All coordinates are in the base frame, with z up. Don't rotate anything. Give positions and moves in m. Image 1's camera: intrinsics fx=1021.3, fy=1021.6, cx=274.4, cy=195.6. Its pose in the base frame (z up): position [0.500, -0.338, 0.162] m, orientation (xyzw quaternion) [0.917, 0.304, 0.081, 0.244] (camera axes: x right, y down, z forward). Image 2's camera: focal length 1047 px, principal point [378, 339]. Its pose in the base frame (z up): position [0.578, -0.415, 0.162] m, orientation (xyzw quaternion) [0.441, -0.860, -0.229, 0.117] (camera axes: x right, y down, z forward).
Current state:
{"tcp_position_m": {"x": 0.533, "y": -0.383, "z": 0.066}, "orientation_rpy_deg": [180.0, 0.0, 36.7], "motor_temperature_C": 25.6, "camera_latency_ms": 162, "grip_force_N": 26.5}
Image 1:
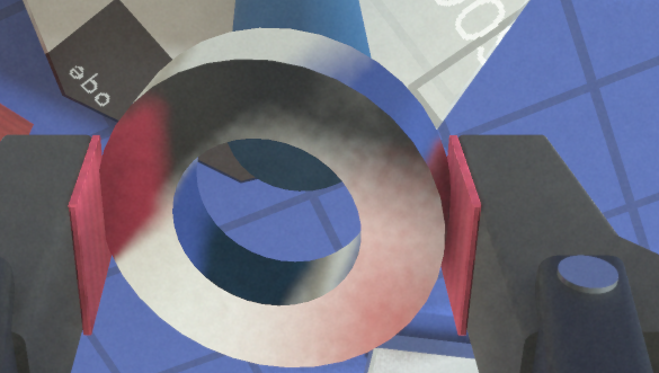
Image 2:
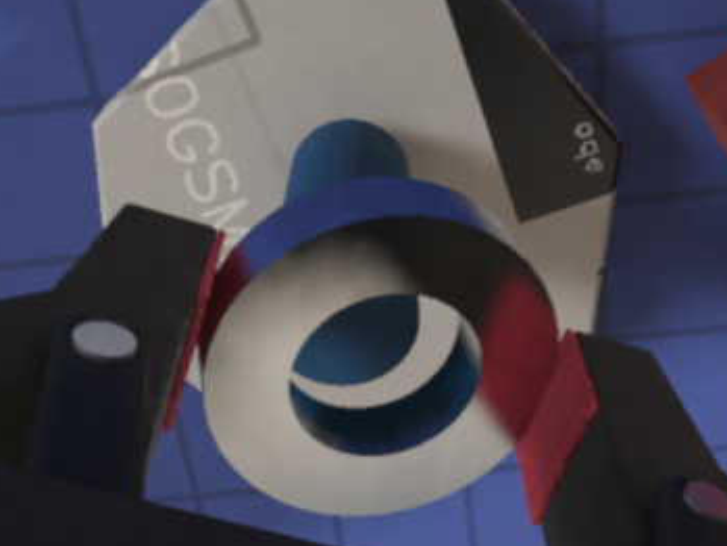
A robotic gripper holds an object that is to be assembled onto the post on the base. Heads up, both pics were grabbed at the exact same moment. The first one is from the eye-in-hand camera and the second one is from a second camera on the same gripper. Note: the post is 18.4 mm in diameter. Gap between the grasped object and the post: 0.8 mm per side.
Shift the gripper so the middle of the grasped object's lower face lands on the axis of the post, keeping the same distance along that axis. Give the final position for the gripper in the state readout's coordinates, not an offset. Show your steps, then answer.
Now at {"x": 0.533, "y": -0.383, "z": 0.066}
Move by {"x": 0.000, "y": 0.004, "z": 0.000}
x: 0.533 + 0.000 = 0.533
y: -0.383 + 0.004 = -0.379
z: 0.066 + 0.000 = 0.066
Answer: {"x": 0.533, "y": -0.379, "z": 0.066}
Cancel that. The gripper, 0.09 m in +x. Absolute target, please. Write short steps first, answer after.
Now at {"x": 0.533, "y": -0.383, "z": 0.066}
Move by {"x": 0.090, "y": 0.000, "z": 0.000}
x: 0.533 + 0.090 = 0.623
y: -0.383 + 0.000 = -0.383
z: 0.066 + 0.000 = 0.066
Answer: {"x": 0.623, "y": -0.383, "z": 0.066}
